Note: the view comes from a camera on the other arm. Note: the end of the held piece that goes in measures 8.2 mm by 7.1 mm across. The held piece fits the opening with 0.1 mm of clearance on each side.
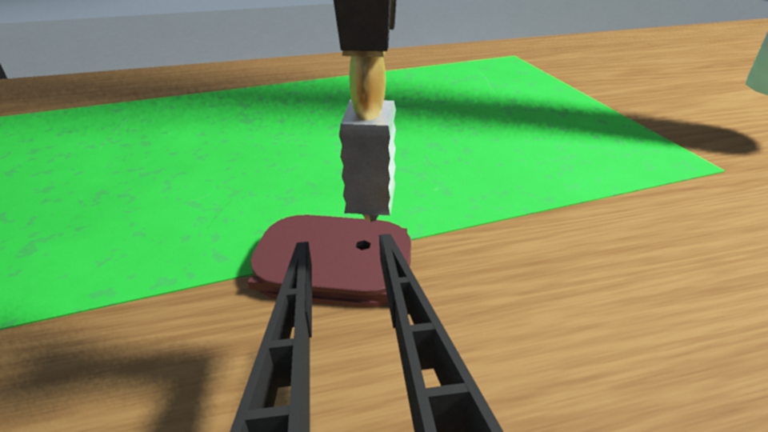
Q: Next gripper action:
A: Twist the held piece 2° clockwise, as seen from its tail end. Shift the held piece 3 mm left and 66 mm farther from the camera. Then guide it straight in.

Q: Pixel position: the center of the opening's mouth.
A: (363, 245)

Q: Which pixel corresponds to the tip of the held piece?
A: (371, 218)

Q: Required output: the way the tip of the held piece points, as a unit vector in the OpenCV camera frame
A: [0.01, 0.81, 0.58]

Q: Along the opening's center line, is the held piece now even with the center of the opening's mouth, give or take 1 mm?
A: No

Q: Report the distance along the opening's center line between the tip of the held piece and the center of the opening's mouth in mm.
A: 64 mm

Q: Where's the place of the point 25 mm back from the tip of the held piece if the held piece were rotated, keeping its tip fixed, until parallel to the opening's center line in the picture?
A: (369, 149)

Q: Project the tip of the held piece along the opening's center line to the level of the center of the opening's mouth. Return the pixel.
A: (374, 348)
